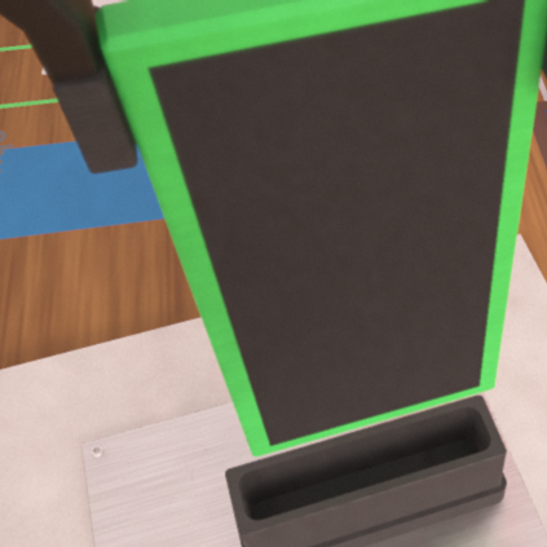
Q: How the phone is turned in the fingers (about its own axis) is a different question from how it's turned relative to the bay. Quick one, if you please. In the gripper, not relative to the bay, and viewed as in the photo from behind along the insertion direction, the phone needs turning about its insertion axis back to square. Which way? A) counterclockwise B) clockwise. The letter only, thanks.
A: B

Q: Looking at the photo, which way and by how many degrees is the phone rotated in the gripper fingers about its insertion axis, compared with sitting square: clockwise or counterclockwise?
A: counterclockwise, 4°

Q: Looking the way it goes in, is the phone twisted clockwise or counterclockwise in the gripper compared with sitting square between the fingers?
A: It's twisted counterclockwise in the gripper.

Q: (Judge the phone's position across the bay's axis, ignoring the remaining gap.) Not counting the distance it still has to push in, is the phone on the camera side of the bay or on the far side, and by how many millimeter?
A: On the far side, 5.9 mm.

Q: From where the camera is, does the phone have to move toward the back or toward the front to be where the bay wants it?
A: front

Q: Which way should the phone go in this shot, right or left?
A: It should go left.

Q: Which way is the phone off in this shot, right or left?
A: It's off to the right.
